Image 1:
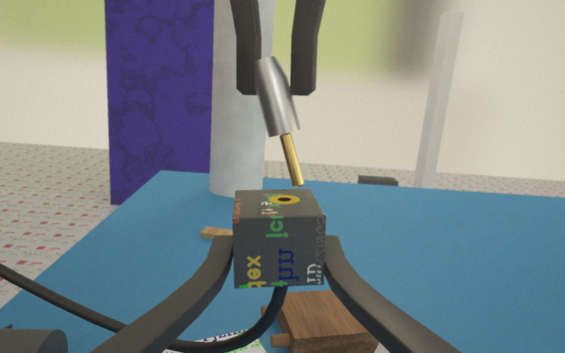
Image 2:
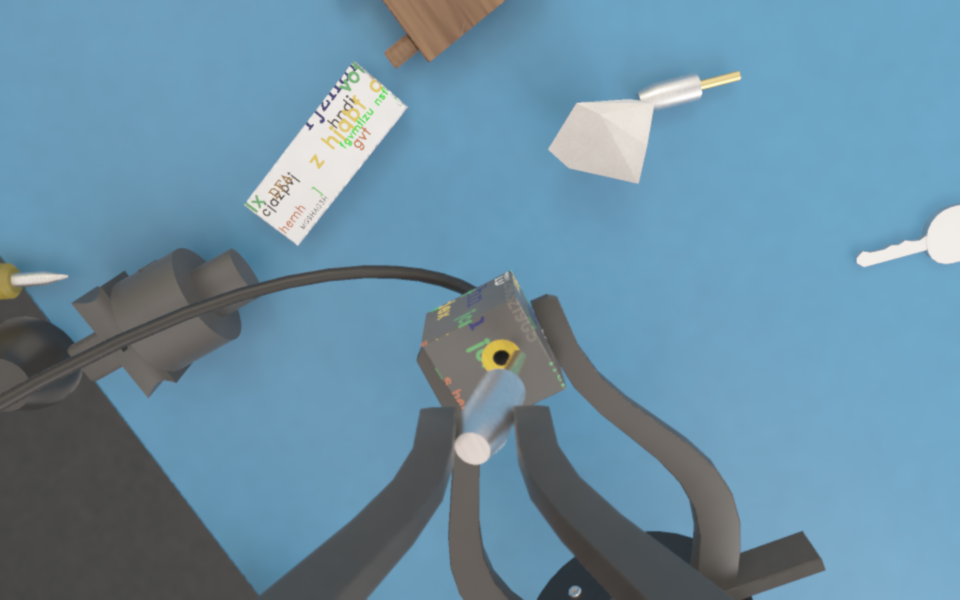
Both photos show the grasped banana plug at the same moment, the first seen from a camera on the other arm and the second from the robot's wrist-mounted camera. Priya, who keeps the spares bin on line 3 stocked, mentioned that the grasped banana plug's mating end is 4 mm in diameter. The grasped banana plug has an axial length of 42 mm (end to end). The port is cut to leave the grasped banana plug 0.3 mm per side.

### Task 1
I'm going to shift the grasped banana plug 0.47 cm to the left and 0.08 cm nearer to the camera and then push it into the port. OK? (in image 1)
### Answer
No. Tilt the grasped banana plug's back end 15° to the right and 5° nearer to the camera, pivoting on its leading end. Then make that move, and slide it straight in.
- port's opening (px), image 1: x=284, y=199
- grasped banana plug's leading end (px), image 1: x=298, y=186
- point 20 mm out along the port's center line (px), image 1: x=284, y=139
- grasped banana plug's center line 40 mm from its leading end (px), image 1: x=266, y=65
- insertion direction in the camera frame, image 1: [0.00, 0.97, 0.24]
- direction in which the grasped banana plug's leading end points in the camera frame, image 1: [0.26, 0.96, 0.14]
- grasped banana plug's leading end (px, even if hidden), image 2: x=518, y=356
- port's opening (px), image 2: x=501, y=357
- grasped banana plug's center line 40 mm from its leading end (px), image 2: x=475, y=443
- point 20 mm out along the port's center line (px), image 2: x=505, y=395
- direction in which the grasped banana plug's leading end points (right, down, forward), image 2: [0.27, -0.35, 0.90]
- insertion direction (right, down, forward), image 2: [-0.01, -0.35, 0.94]
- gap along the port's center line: 0.44 cm
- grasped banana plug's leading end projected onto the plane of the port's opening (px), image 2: x=517, y=348
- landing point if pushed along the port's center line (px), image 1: x=298, y=199

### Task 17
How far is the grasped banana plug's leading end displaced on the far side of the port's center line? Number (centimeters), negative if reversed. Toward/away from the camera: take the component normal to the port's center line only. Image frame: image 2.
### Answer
-0.19

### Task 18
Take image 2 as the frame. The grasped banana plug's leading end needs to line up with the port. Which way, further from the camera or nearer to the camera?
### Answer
further
